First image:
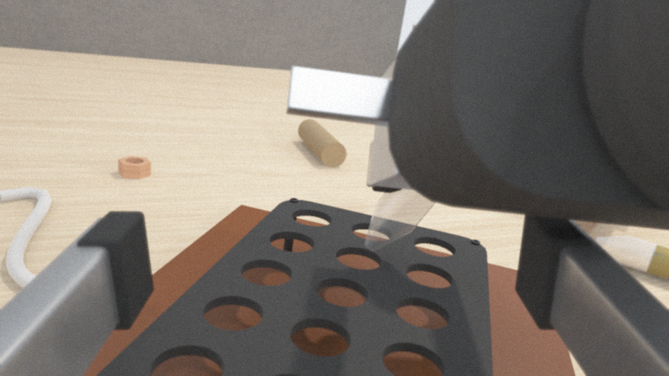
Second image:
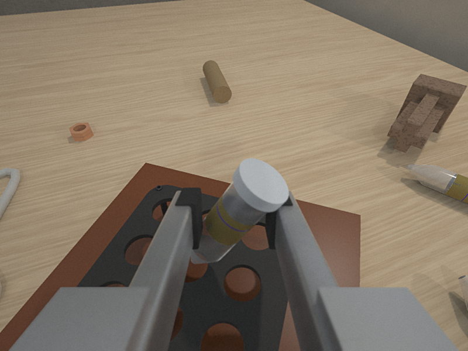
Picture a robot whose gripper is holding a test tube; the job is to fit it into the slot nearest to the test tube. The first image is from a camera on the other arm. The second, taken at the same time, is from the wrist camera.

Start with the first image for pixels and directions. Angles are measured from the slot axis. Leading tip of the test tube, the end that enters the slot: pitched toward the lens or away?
Toward the lens

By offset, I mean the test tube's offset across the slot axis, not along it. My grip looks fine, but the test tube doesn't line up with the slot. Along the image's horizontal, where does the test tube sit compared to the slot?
To the right of it.

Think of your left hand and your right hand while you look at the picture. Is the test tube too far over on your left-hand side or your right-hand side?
It's too far over on the right-hand side.

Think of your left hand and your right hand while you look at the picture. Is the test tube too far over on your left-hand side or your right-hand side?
It's too far over on the right-hand side.

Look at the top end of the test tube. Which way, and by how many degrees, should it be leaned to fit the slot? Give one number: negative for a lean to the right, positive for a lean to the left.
+28°

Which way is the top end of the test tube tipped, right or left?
It's tipped right.

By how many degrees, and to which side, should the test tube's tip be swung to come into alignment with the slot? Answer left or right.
28 degrees, right
